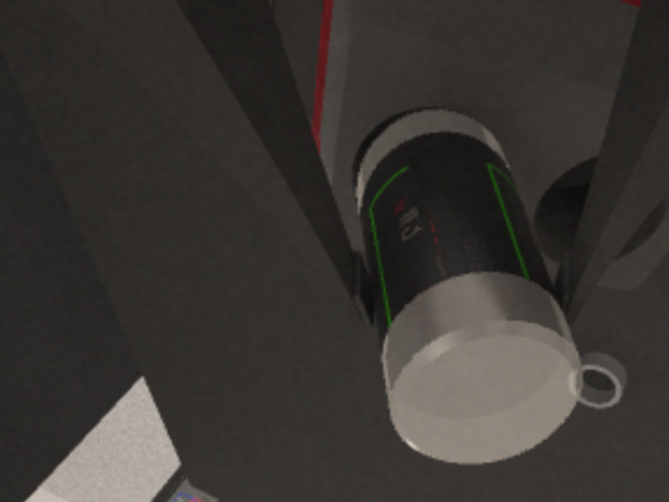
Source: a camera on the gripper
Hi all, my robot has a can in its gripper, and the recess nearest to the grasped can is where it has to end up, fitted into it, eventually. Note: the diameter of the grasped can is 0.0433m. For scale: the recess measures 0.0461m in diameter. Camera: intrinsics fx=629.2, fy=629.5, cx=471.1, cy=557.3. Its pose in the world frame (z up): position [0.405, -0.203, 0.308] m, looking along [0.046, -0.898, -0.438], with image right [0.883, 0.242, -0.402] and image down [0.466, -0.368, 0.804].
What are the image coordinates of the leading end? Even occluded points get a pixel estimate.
(433, 191)
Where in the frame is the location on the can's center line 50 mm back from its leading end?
(463, 309)
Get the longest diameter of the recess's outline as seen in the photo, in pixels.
152 px
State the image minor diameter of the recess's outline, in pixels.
134 px
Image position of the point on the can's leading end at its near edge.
(423, 115)
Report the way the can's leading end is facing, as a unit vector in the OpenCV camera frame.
[-0.18, -0.86, 0.48]
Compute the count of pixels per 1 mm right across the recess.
3.3
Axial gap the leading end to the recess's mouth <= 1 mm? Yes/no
no
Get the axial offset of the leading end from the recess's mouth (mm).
14.6 mm
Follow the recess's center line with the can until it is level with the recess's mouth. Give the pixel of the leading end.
(428, 152)
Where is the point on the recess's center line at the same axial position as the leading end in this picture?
(432, 219)
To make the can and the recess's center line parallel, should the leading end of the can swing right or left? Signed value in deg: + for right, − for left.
4.1
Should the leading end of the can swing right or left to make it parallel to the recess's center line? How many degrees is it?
right, 4.1°
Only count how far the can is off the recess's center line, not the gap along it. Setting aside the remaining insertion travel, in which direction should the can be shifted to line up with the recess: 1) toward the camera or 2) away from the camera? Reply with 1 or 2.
2
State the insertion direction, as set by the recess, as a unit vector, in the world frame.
[-0.53, 0.04, -0.85]
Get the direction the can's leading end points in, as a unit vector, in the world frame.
[-0.54, -0.16, -0.83]
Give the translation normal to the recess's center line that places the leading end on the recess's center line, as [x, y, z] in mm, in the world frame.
[1.2, -9.6, -1.2]
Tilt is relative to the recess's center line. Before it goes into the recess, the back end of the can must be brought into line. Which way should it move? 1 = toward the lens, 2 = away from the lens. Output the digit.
2
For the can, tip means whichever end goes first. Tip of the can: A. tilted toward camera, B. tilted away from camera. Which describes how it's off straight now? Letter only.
B
